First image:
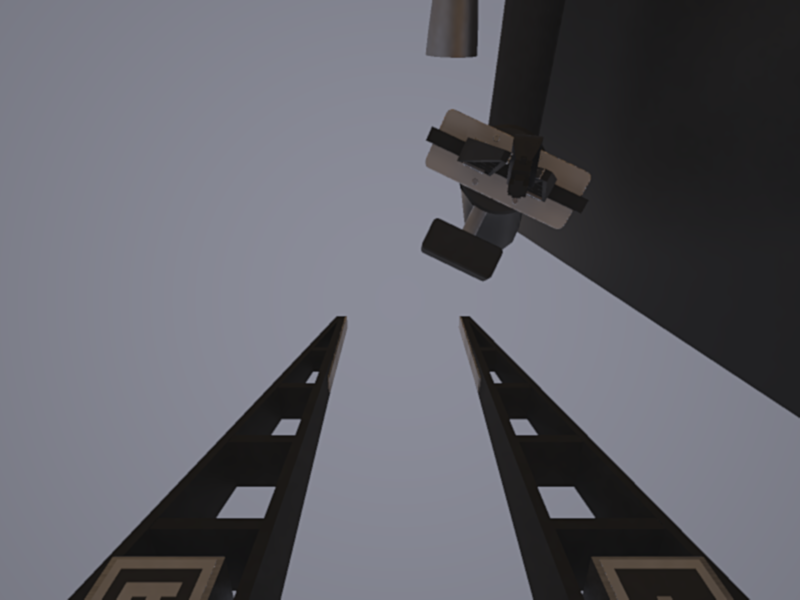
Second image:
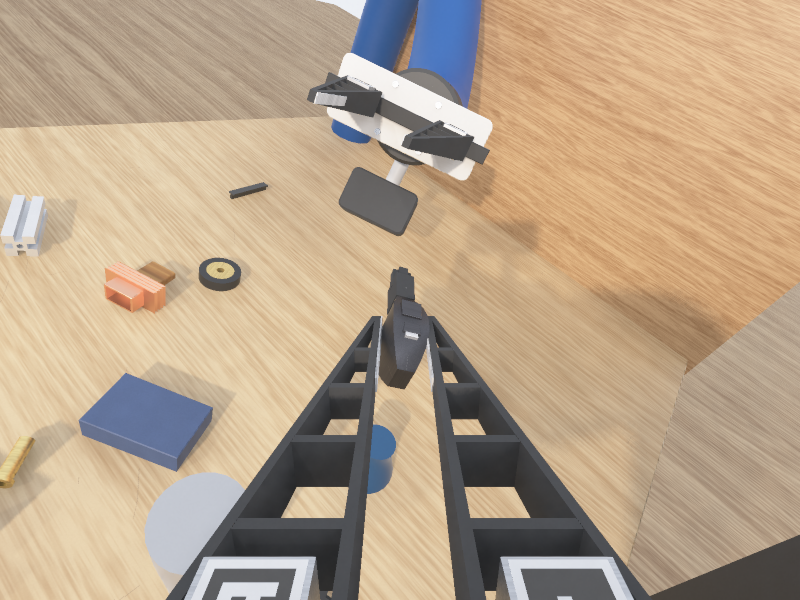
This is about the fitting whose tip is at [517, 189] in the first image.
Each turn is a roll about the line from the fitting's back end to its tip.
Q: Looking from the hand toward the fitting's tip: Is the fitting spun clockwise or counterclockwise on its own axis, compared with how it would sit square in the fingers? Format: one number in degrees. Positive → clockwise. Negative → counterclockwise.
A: 19
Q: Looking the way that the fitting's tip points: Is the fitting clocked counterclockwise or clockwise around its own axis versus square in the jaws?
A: Clockwise
